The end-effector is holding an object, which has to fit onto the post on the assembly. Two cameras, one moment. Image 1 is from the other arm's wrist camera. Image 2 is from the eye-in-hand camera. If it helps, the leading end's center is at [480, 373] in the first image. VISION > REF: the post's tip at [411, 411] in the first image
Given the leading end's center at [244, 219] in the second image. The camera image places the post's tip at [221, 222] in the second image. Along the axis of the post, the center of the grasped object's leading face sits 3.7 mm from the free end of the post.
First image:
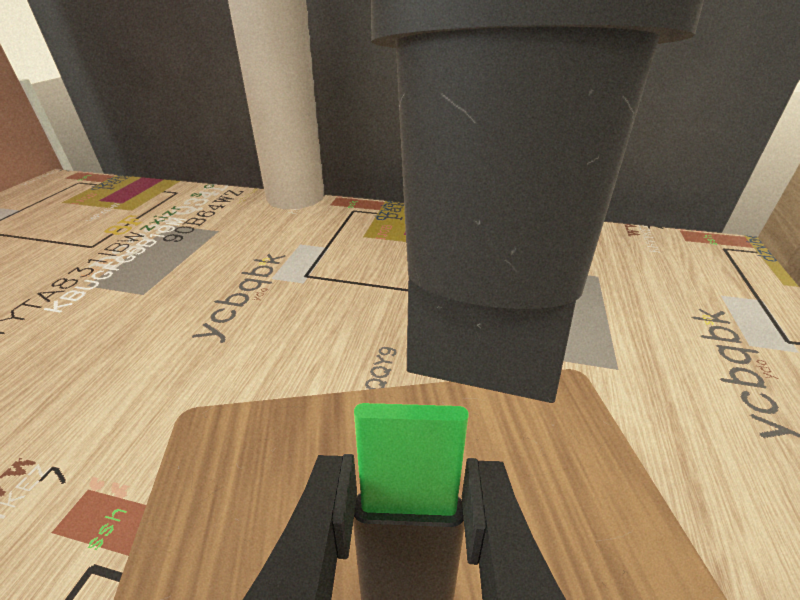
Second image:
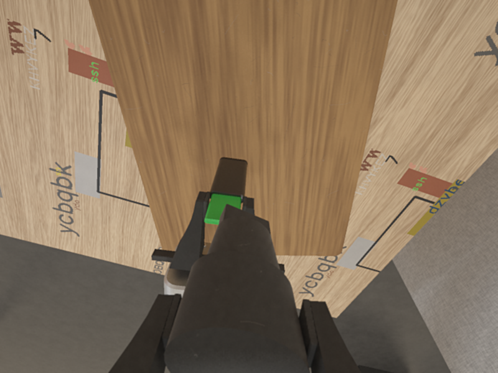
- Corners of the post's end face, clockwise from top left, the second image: [204, 218], [239, 222], [238, 227], [204, 223]
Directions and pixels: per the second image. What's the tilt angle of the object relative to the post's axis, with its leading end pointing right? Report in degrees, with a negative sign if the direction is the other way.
0
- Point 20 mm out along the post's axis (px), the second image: [217, 243]
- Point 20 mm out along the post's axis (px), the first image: [412, 329]
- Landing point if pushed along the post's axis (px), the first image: [479, 386]
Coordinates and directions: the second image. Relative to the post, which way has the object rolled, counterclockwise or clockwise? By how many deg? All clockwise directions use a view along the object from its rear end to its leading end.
Clockwise, 17 degrees
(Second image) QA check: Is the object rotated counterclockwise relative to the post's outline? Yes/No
No
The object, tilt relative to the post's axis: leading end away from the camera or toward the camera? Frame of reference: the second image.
Away
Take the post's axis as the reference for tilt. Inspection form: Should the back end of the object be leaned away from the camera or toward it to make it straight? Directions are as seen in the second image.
The back end should be leaned 7° away from the camera.
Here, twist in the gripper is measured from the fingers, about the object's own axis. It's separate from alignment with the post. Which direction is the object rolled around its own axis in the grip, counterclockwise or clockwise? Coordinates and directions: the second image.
Clockwise
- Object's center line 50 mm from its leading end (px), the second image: [242, 271]
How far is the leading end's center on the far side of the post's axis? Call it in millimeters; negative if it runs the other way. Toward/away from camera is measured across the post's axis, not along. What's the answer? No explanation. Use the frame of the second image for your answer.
-7.7
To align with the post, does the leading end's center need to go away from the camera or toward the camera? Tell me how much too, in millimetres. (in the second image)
Away, 7.7 mm
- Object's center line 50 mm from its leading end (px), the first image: [510, 107]
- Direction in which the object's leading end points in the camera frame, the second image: [0.00, -0.36, 0.93]
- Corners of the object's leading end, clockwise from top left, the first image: [420, 347], [556, 373], [554, 405], [405, 372]
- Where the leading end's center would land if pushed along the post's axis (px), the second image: [244, 215]
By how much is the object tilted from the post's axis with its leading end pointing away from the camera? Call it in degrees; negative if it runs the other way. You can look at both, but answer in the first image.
-7
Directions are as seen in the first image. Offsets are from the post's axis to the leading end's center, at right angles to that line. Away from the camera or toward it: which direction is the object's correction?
Toward the camera.
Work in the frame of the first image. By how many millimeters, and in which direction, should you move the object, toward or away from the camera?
9.2 mm toward the camera
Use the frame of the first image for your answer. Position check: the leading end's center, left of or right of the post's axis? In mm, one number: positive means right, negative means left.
13.2
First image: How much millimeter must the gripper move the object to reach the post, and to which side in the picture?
13.2 mm to the left
